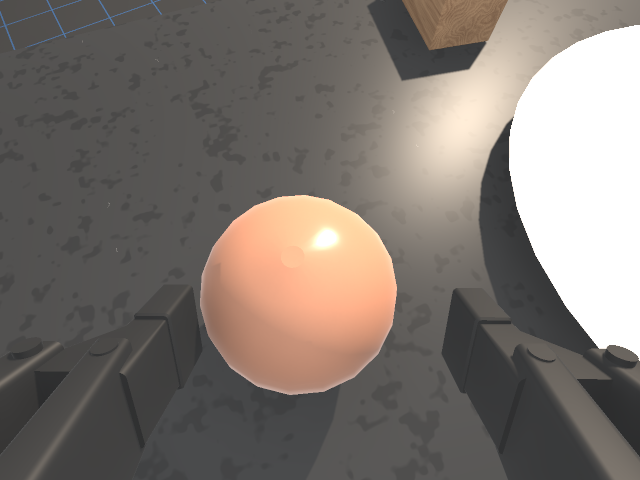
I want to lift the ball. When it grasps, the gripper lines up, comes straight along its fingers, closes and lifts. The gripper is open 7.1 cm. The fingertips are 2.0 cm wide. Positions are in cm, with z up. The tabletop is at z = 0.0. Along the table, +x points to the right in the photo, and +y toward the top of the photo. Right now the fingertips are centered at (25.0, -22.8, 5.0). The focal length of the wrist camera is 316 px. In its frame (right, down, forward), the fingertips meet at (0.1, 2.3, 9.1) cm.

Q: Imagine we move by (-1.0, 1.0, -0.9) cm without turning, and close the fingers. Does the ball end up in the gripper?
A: Yes.
